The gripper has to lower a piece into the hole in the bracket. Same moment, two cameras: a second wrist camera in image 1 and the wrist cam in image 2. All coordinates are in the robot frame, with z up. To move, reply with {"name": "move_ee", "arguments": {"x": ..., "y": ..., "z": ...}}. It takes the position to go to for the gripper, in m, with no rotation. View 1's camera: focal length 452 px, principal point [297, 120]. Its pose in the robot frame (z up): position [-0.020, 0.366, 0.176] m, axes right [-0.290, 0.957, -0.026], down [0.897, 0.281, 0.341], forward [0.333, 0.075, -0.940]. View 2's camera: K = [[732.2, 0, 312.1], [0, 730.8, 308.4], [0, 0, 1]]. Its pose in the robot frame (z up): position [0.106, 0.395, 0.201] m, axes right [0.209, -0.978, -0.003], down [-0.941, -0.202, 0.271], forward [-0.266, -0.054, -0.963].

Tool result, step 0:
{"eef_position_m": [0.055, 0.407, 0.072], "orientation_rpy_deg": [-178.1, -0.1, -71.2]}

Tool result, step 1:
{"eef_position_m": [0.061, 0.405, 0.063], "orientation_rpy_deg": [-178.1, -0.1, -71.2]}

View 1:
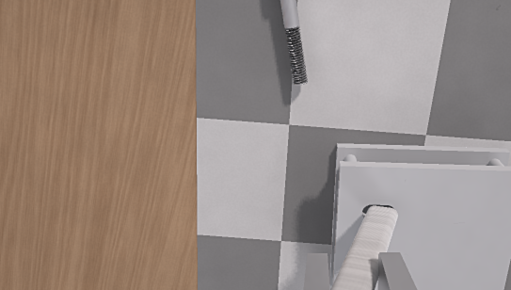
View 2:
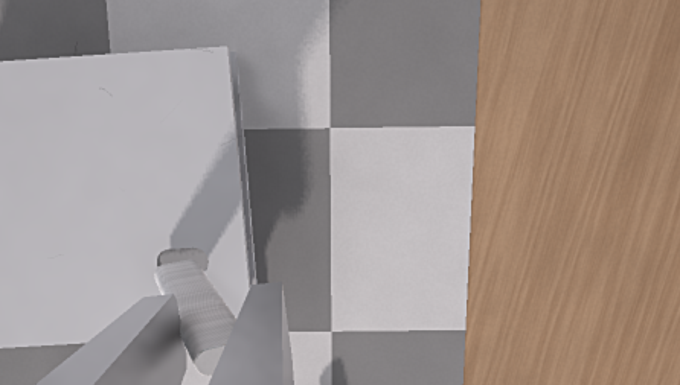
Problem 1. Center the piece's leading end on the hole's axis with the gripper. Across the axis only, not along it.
{"name": "move_ee", "arguments": {"x": 0.063, "y": 0.405, "z": 0.063}}
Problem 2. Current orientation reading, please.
[-178.1, -0.1, -71.2]
